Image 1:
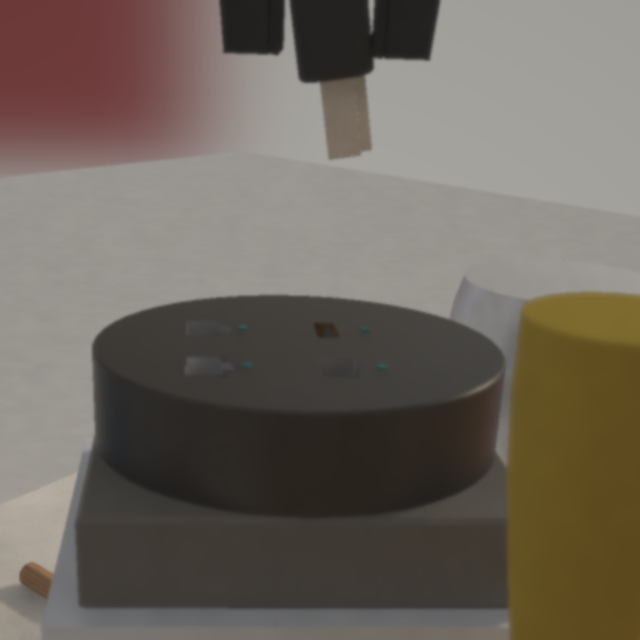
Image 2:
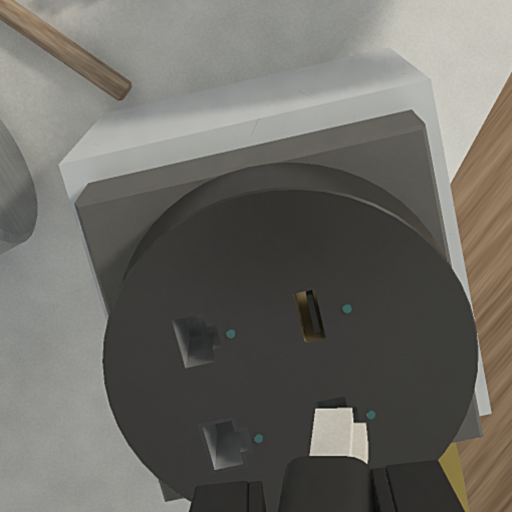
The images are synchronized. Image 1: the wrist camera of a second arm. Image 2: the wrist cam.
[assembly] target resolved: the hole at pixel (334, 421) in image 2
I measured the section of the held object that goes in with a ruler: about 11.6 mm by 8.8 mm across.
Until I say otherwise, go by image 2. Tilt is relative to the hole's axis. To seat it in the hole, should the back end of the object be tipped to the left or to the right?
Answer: right

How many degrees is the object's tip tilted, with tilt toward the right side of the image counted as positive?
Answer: 10°

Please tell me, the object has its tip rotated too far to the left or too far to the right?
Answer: Too far to the right.

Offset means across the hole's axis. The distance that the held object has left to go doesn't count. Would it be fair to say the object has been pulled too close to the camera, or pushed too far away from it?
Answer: pulled

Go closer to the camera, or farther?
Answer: Farther.

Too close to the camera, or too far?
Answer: Too close.

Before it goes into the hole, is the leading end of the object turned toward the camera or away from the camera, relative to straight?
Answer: toward

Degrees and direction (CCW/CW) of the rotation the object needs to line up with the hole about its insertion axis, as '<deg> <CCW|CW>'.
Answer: 6 CCW
